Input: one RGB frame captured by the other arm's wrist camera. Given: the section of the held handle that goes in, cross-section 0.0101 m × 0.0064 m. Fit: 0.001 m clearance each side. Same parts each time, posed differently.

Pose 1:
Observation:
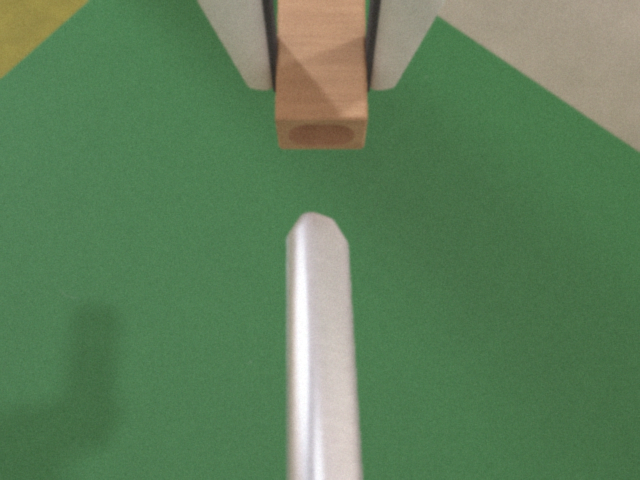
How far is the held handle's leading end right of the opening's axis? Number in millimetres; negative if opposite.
-0.7
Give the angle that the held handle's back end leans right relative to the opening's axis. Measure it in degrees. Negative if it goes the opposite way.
+2
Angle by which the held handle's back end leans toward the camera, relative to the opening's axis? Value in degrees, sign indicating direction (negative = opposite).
+16
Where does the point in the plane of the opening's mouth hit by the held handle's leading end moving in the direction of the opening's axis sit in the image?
x=317, y=109
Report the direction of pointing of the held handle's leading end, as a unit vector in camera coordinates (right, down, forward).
[-0.03, -0.83, 0.56]
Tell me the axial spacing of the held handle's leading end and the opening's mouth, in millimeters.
19.6 mm

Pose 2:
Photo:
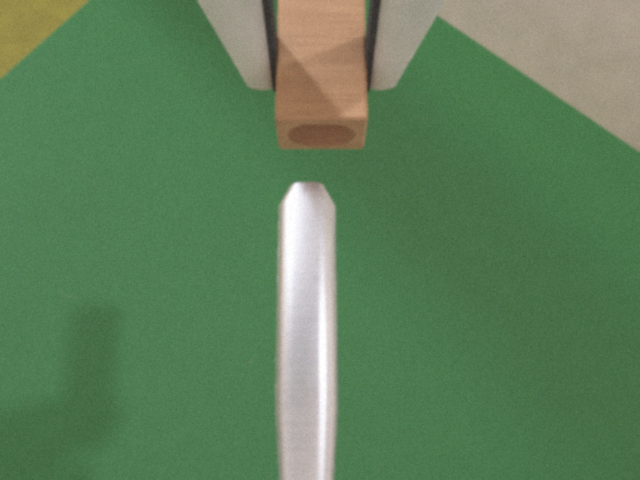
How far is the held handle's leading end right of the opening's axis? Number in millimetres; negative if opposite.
-2.6
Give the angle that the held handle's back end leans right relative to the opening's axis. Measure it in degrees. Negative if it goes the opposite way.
0
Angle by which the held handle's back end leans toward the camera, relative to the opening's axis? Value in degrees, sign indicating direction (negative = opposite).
+3
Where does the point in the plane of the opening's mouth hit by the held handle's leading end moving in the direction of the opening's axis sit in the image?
x=307, y=142
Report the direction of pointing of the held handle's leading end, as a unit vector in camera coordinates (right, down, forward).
[-0.01, -0.94, 0.35]
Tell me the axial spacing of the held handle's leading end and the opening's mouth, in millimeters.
8.7 mm

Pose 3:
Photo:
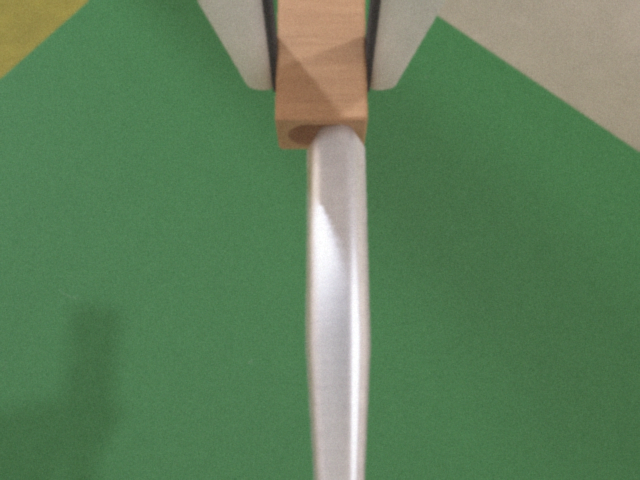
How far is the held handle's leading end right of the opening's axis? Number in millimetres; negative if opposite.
+2.6
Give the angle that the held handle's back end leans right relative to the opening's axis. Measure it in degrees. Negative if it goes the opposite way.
0
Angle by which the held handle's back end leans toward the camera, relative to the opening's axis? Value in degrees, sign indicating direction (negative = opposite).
+5
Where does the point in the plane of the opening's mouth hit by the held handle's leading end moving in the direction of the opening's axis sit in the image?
x=335, y=129
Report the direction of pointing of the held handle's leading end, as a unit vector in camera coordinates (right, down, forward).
[0.00, -0.92, 0.38]
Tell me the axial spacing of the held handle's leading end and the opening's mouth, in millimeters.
0.3 mm

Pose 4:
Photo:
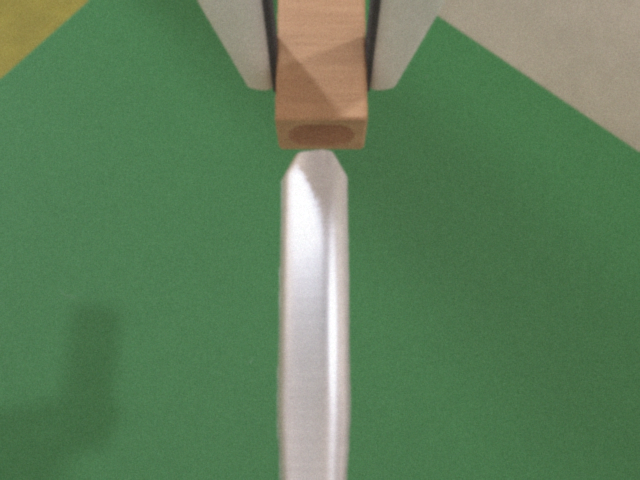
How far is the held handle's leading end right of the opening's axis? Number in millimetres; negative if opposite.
-1.1
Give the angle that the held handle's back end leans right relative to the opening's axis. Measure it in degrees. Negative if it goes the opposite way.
0
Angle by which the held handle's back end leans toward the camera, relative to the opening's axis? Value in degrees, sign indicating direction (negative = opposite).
0
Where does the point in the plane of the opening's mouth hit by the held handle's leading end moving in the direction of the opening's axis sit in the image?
x=314, y=92
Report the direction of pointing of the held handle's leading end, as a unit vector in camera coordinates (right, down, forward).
[0.00, -0.95, 0.30]
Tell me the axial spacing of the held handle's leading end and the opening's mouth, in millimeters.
10.9 mm

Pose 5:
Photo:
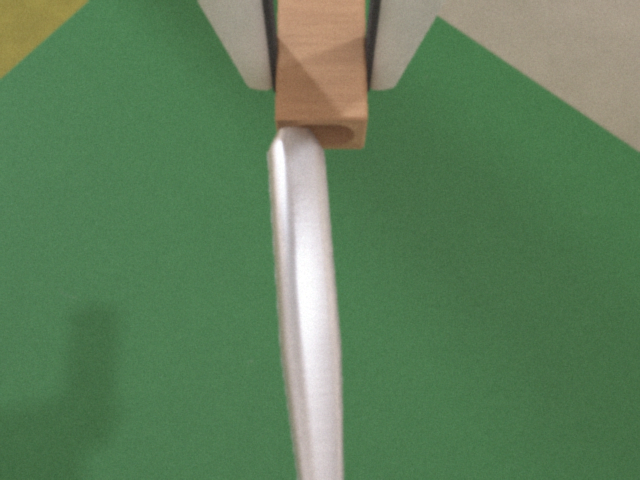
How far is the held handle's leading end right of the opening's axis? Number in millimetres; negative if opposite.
-4.8
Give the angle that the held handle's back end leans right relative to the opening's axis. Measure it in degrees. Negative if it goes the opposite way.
+5
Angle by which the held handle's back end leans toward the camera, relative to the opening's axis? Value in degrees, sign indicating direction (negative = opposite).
-3
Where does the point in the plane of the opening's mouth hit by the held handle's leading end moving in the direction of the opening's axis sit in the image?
x=294, y=128
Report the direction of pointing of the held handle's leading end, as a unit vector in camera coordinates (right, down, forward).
[-0.08, -0.97, 0.25]
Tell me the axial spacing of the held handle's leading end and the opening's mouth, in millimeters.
0.6 mm

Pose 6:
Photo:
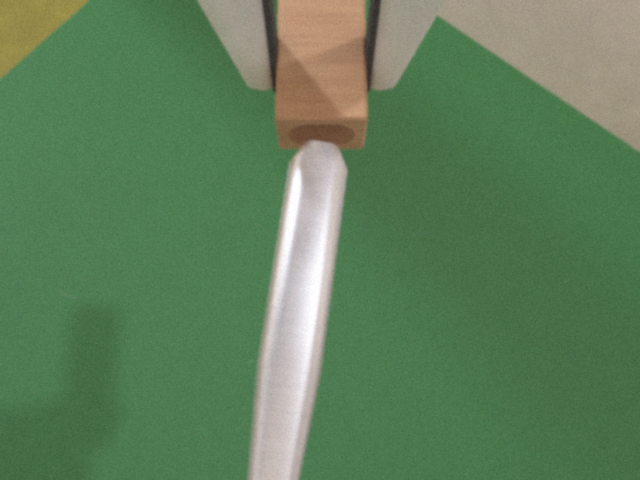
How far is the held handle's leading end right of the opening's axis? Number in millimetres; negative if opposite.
0.0
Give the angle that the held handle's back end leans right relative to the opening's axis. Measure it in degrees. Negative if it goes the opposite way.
-7
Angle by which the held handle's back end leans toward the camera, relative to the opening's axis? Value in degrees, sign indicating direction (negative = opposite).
0
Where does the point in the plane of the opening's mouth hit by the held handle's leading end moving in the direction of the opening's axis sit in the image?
x=321, y=128
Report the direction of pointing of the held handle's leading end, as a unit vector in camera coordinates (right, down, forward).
[0.13, -0.94, 0.31]
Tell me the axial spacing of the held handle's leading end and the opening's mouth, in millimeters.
3.5 mm
